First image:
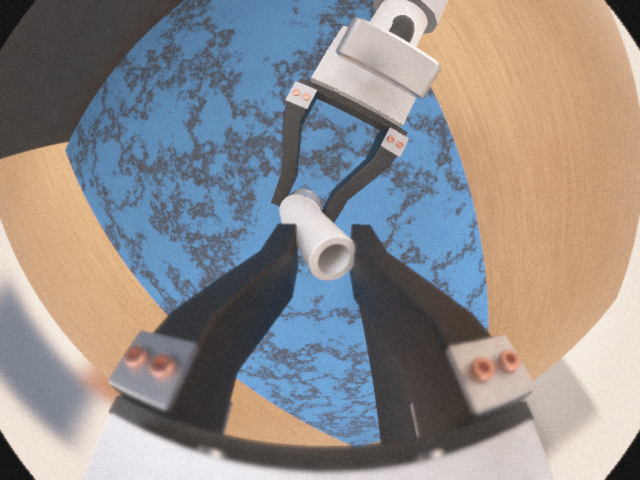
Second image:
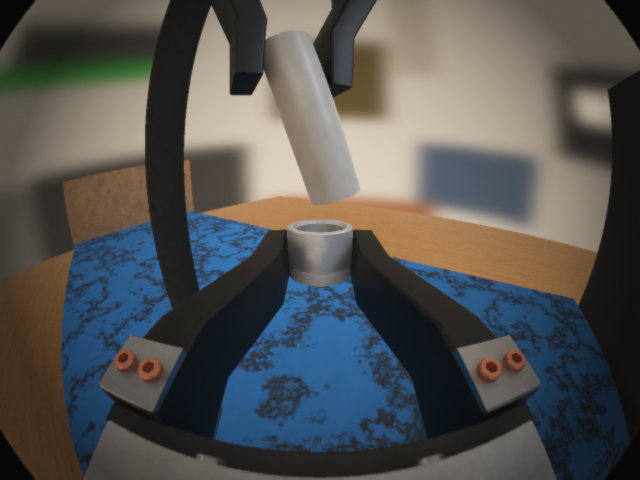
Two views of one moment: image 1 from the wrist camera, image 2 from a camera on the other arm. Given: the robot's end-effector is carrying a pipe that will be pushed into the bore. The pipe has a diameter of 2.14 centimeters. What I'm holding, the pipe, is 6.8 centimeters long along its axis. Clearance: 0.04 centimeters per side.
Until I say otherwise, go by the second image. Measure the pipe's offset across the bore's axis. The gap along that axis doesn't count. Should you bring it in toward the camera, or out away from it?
Out away from it
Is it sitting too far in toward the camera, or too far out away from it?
Too far in toward the camera
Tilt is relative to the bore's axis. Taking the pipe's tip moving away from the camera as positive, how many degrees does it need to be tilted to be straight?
-10°
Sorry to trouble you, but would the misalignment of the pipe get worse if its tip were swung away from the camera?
Yes
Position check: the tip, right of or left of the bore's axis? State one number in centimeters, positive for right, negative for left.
+0.67
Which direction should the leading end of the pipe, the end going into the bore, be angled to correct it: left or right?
left
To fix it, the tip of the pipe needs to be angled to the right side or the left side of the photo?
It needs to be angled to the left side.
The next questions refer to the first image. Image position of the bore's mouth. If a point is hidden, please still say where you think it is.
(300, 216)
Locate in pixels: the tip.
(295, 209)
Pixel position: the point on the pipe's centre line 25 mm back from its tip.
(305, 222)
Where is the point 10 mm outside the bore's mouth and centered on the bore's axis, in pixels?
(299, 221)
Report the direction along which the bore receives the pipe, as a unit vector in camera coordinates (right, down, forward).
[0.02, -0.45, 0.89]
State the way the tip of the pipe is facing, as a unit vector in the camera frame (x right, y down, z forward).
[-0.33, -0.41, 0.85]
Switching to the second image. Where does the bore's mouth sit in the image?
(320, 225)
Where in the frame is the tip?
(335, 194)
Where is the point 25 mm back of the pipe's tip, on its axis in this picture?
(316, 137)
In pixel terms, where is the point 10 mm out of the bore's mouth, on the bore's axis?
(320, 204)
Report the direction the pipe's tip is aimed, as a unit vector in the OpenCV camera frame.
[0.31, 0.86, 0.42]
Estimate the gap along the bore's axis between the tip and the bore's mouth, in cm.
1.51
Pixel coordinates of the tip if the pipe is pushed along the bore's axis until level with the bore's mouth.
(334, 230)
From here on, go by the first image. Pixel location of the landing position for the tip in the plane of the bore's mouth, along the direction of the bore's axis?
(297, 203)
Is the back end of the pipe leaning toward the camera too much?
Yes
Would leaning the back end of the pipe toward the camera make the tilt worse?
Yes
